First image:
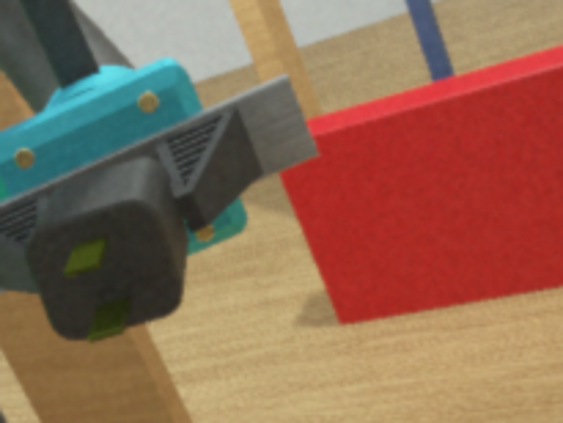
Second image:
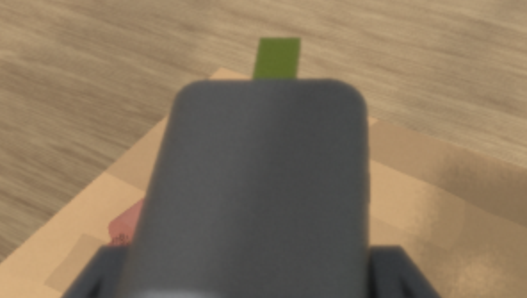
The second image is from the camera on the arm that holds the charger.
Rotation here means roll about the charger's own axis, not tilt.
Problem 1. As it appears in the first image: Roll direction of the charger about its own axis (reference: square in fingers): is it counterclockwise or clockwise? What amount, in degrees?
clockwise, 6°
